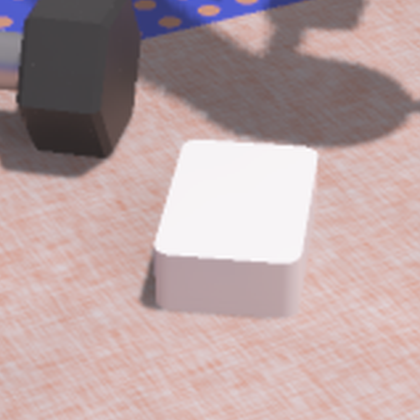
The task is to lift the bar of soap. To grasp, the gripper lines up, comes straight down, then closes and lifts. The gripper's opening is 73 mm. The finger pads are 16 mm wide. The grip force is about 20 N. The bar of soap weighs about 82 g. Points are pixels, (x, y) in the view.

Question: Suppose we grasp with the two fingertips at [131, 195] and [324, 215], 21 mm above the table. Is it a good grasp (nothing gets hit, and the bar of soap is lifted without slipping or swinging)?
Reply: Yes
